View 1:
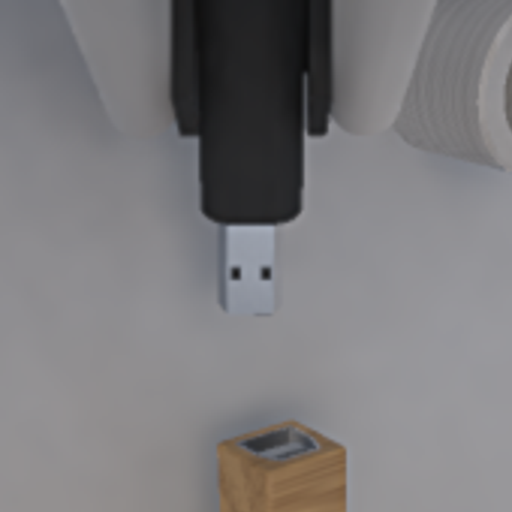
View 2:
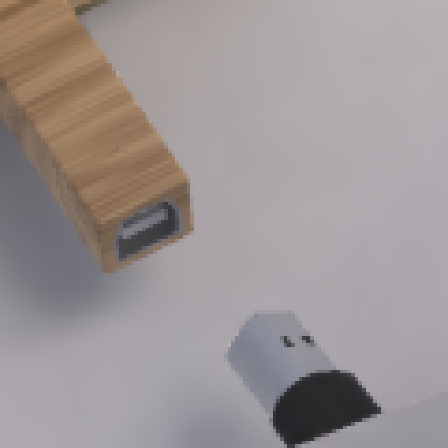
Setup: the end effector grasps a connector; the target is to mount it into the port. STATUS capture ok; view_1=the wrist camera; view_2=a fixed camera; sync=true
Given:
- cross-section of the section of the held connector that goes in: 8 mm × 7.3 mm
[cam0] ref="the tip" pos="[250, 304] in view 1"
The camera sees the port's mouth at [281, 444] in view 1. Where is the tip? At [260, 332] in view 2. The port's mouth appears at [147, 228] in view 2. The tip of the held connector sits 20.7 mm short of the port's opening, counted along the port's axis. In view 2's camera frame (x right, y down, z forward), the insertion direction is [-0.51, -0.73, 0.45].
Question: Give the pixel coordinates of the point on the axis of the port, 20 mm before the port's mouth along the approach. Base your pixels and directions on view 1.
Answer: [278, 301]

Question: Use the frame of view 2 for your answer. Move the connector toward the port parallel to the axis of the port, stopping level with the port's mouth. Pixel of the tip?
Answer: [178, 211]

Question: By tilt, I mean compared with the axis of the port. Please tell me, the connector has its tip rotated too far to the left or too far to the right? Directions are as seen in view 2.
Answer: Too far to the left.

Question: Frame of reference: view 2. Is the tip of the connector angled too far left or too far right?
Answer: Too far left

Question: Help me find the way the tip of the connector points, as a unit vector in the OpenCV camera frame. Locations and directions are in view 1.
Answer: [0.00, 0.84, 0.54]

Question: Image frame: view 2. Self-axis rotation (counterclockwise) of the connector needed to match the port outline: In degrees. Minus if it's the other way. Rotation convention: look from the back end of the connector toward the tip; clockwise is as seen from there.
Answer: 36

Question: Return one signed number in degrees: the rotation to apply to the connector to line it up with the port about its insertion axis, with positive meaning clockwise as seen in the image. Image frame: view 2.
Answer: -36

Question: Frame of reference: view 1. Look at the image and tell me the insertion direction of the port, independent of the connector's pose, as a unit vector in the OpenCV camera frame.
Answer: [0.03, 0.89, 0.46]

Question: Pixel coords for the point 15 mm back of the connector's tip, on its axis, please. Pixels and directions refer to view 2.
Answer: [325, 416]

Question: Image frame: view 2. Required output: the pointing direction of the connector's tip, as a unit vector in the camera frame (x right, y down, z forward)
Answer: [-0.53, -0.67, 0.52]

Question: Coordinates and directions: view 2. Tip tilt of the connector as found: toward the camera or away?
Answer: As found, the tip is tilted 5° away from the camera.

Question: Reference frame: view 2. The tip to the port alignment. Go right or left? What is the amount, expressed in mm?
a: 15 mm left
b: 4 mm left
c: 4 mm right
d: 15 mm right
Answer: b

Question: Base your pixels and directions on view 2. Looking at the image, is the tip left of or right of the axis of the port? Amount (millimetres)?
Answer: right, 4 mm

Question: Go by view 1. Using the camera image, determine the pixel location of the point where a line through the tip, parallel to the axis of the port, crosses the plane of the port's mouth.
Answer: [255, 453]

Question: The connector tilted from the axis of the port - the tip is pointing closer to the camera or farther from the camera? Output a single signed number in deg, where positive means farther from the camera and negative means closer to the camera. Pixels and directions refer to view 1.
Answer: 5

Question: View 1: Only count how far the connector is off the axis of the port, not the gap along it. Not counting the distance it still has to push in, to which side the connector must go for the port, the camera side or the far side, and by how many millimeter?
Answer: To the far side, 3 mm.

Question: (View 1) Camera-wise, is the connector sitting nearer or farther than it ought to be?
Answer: nearer
